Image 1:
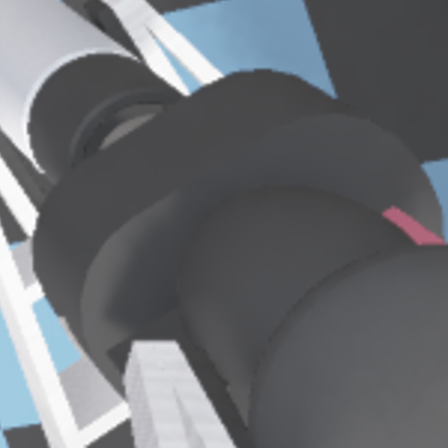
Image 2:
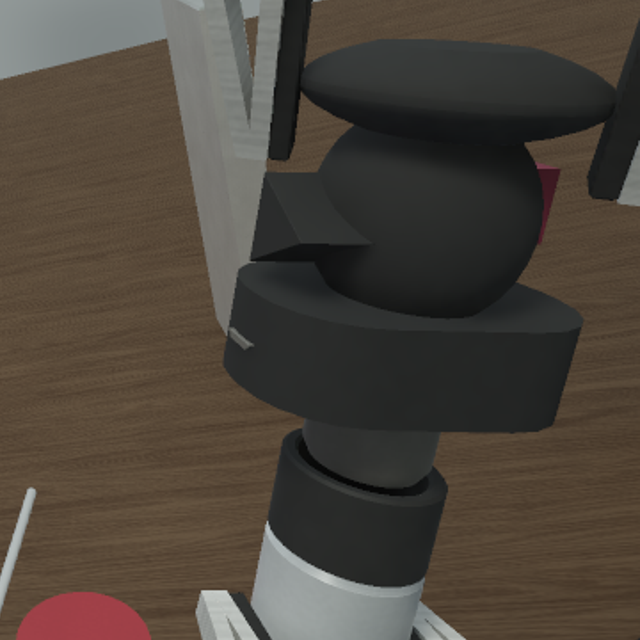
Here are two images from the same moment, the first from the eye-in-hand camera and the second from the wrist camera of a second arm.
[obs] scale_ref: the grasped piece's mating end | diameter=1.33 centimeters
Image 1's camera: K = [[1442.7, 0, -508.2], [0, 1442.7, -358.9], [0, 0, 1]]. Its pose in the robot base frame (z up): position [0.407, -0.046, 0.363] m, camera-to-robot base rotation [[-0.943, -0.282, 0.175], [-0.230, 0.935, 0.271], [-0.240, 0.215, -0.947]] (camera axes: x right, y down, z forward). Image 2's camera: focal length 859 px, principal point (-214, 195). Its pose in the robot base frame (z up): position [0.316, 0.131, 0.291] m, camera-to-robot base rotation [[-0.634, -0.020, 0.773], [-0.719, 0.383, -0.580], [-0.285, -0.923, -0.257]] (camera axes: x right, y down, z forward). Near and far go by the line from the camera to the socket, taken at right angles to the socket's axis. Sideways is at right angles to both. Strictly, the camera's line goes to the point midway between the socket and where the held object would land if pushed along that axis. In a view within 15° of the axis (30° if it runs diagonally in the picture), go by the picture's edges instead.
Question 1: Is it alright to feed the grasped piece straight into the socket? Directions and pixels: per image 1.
Yes. It's lined up and straight, so guide it straight in.
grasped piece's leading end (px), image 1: (149, 169)
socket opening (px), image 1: (148, 168)
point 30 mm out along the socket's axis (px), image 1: (313, 315)
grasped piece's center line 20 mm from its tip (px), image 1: (250, 261)
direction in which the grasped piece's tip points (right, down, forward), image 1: [-0.01, -0.05, 1.00]
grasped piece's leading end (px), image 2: (362, 459)
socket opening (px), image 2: (362, 460)
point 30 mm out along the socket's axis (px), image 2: (414, 227)
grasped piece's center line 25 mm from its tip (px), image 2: (404, 268)
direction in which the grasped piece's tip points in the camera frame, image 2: [-0.01, 0.96, 0.27]
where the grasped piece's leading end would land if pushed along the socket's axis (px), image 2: (361, 461)
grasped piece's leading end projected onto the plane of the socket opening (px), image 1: (148, 169)
